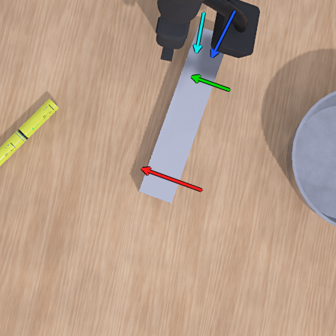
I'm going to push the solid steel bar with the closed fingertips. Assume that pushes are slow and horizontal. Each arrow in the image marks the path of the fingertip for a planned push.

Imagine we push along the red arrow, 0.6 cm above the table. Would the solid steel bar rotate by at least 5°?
Yes
